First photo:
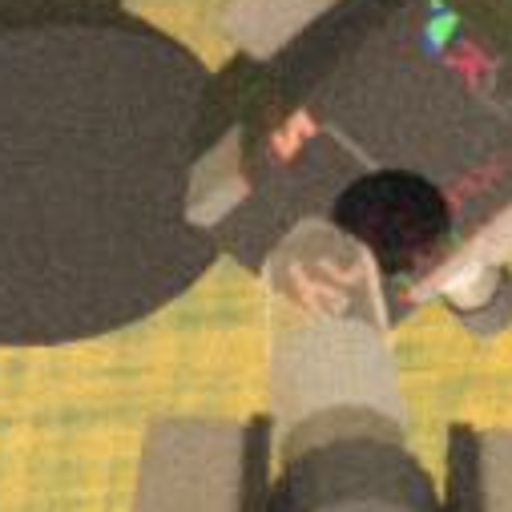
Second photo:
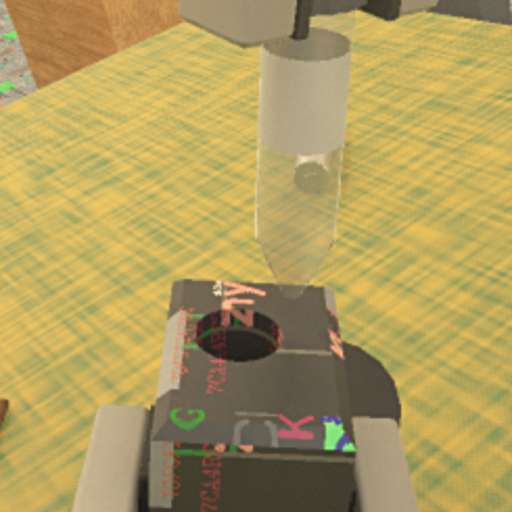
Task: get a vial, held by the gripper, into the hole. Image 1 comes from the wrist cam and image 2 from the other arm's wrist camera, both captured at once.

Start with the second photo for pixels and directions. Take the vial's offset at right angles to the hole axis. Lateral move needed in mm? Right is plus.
-8.5 mm
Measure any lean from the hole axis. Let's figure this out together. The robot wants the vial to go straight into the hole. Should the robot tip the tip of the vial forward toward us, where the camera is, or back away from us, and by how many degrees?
Forward toward us, 4.1 degrees.
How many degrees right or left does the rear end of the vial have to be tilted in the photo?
1.6° right.
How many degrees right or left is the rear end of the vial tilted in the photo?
1.6° left.
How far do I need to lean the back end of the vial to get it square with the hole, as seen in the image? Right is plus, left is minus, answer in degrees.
1.6°
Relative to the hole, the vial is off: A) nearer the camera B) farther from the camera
B
